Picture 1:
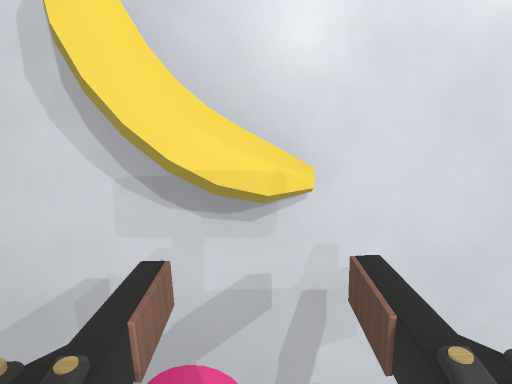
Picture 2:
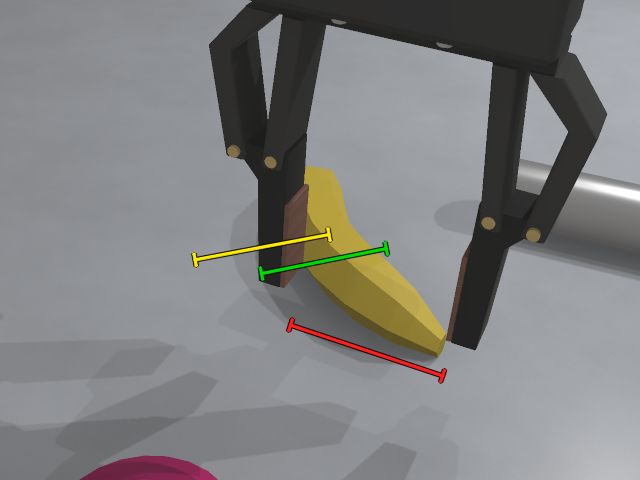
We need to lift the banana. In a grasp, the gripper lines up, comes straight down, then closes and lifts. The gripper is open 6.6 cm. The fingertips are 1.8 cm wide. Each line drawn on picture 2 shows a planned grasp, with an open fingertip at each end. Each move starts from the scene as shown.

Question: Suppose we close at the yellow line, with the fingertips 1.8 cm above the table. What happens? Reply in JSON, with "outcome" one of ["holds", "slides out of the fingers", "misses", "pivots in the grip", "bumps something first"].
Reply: {"outcome": "bumps something first"}

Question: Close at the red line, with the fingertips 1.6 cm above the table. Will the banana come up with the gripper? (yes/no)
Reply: no

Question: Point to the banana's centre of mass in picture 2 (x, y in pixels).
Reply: [338, 244]
